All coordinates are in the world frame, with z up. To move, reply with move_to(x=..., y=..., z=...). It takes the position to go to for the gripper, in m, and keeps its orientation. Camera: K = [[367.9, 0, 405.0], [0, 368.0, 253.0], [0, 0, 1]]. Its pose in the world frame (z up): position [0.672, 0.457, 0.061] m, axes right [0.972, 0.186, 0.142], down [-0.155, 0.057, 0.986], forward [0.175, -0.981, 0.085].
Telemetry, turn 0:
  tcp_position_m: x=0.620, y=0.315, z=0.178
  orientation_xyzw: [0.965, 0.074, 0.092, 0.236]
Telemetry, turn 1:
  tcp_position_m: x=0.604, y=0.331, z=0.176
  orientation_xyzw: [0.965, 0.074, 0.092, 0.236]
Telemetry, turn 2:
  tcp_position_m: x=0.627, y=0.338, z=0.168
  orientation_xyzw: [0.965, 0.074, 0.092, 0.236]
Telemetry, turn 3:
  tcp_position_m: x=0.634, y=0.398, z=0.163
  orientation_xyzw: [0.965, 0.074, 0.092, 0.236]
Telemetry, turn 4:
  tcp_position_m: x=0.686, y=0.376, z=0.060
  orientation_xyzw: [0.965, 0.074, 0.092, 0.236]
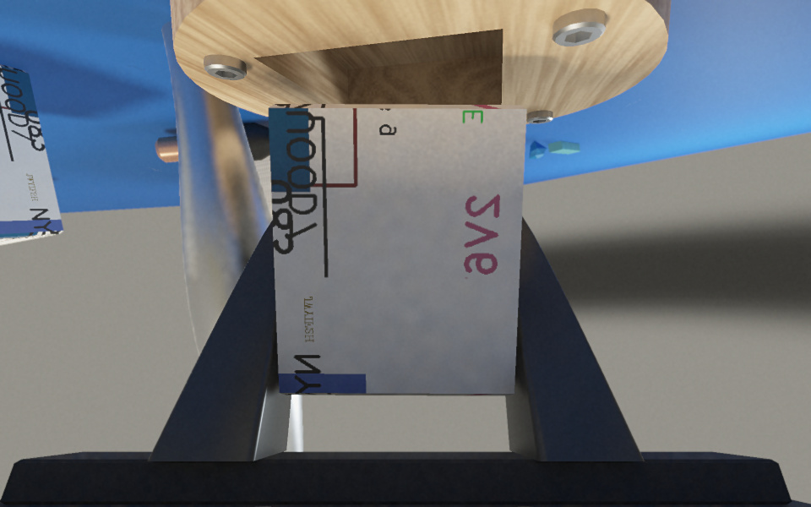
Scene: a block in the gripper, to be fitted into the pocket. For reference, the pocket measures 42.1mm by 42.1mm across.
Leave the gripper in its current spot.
move_to(x=0.686, y=0.376, z=0.060)

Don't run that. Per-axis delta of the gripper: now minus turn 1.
x=0.082, y=0.045, z=-0.116

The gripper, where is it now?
x=0.686, y=0.376, z=0.060
